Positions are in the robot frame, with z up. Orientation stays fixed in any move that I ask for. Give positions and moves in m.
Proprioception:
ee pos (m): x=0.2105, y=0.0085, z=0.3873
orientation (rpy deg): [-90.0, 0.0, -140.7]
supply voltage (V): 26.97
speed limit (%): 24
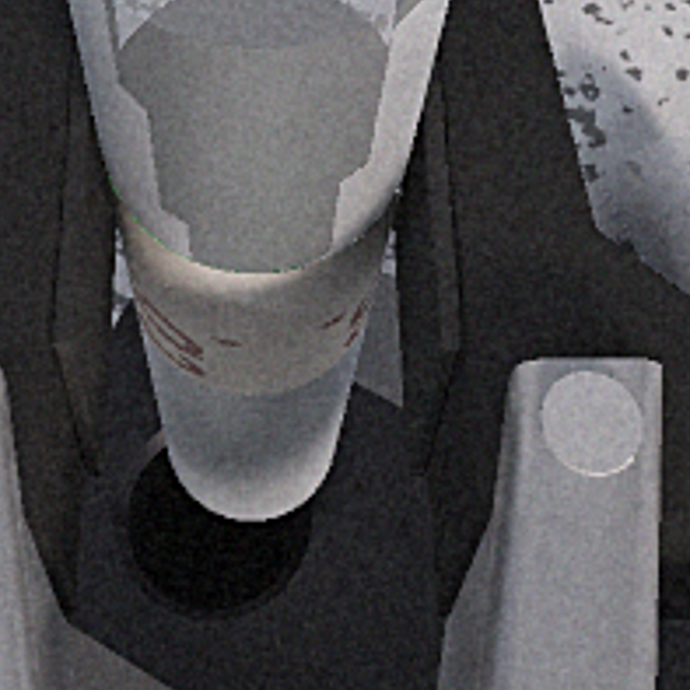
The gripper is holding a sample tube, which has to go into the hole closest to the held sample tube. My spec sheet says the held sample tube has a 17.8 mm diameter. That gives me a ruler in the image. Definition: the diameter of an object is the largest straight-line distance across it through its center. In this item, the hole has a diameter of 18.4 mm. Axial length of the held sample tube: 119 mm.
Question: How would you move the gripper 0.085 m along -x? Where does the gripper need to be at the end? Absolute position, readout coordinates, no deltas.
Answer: x=0.1255, y=0.0085, z=0.3873
